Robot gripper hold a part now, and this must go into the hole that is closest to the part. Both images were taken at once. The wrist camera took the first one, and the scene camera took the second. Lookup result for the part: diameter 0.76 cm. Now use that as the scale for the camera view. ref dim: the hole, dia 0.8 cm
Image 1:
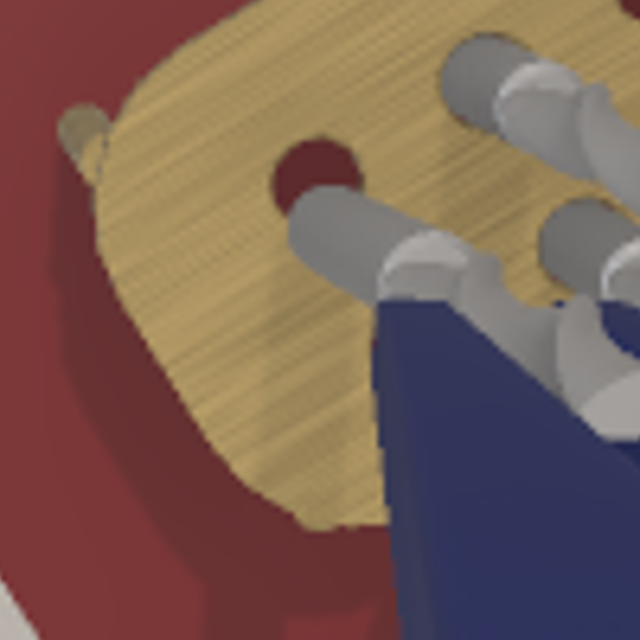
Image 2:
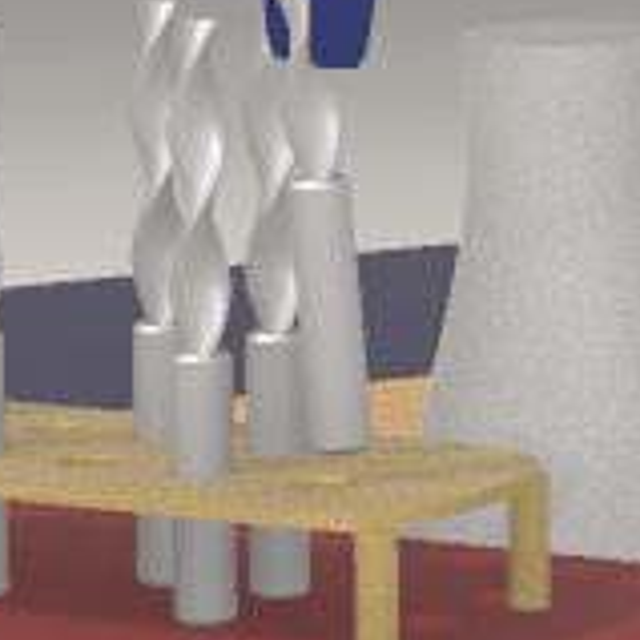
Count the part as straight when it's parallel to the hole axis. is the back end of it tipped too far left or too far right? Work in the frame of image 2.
left

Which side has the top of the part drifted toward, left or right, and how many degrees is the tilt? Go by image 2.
Left, 4°

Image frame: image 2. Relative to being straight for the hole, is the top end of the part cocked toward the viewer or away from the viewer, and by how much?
Toward the viewer, 3°

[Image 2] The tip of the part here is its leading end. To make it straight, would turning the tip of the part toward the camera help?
Yes

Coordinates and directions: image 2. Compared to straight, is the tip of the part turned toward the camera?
No

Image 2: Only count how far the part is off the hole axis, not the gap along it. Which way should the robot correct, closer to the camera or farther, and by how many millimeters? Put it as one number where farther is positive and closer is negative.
-1.2 mm

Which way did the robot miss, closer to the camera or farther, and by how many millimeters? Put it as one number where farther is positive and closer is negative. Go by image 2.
+1.2 mm

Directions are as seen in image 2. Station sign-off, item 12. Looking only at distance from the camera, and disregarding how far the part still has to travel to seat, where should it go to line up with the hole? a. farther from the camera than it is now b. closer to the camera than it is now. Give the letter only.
b

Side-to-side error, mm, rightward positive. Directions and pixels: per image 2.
2.6 mm

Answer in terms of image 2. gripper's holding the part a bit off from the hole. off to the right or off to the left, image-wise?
to the right

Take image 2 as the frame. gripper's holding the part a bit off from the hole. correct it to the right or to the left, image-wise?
to the left
